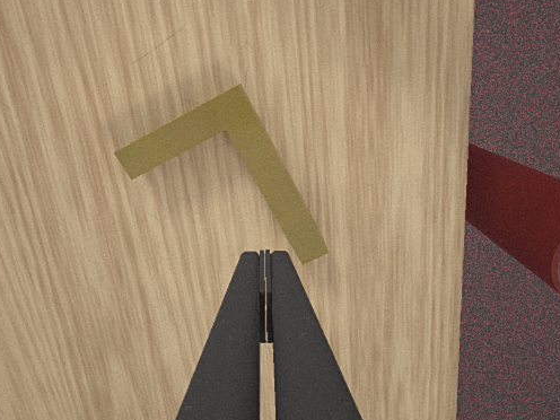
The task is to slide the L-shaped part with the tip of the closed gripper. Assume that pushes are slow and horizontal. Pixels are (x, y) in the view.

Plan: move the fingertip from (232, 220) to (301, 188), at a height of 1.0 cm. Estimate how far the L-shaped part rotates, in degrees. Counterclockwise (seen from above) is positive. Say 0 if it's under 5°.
24
